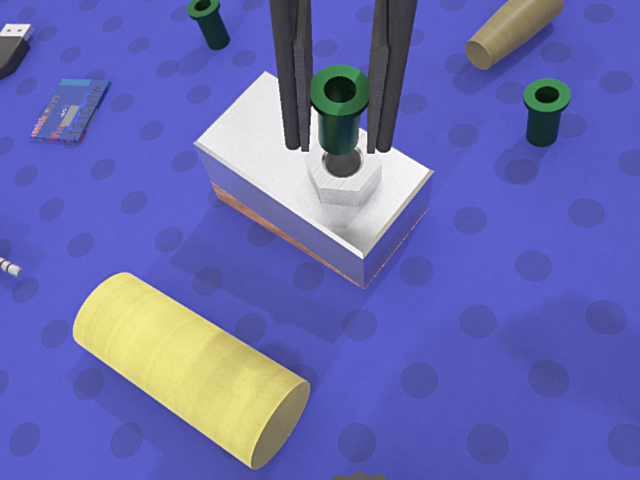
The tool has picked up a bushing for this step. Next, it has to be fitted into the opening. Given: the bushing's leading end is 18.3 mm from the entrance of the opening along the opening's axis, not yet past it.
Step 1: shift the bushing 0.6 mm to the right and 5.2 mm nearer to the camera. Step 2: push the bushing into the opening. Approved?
No. That move goes the wrong way. Swing the bushing's tail end 3.8° to the left, pivoting on its leading end. Shift the bushing 0.6 mm to the right and 5.2 mm further from the camera. Then guide it straight in.

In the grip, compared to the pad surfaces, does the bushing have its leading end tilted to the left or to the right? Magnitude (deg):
0.0°
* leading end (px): [338, 137]
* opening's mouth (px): [342, 159]
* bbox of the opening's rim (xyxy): [324, 144, 361, 175]
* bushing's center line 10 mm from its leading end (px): [339, 113]
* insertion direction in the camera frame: [0.08, 0.42, 0.91]
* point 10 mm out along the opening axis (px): [341, 138]
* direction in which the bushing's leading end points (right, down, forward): [0.01, 0.40, 0.92]
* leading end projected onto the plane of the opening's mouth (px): [341, 176]
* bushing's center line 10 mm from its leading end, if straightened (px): [336, 112]
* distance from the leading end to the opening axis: 5.2 mm
